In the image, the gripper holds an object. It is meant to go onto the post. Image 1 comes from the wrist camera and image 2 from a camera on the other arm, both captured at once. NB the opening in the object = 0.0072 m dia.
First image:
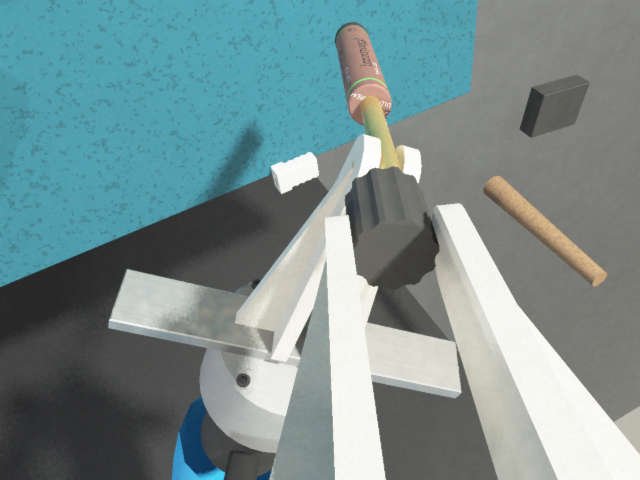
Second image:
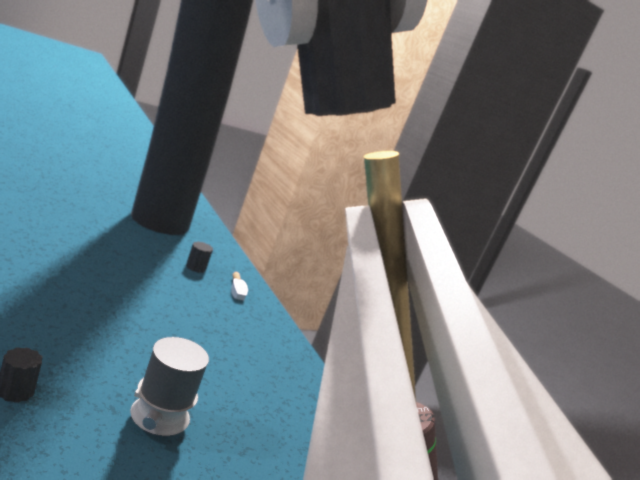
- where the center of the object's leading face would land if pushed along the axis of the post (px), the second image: [354, 155]
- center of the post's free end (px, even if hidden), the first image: [394, 195]
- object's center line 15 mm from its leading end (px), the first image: [391, 238]
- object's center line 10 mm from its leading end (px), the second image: [345, 54]
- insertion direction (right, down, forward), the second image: [0.11, 0.94, 0.31]
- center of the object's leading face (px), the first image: [383, 200]
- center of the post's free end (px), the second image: [381, 154]
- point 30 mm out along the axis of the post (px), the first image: [414, 267]
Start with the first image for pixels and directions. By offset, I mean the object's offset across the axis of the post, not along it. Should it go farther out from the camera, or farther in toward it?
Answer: Farther out from the camera, 5.0 mm.
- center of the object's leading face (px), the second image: [349, 107]
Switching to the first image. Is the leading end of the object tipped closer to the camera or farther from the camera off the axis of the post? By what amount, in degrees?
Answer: 2 degrees closer
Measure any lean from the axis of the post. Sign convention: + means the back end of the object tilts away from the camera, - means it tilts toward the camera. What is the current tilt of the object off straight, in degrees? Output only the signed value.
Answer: +2
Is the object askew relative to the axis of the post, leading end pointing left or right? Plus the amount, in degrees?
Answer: 1 degree right
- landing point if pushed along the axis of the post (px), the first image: [379, 180]
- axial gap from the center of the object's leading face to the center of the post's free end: 9.5 mm
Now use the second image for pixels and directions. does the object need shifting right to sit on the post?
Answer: yes
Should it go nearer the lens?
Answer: Yes
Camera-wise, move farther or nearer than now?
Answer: Nearer
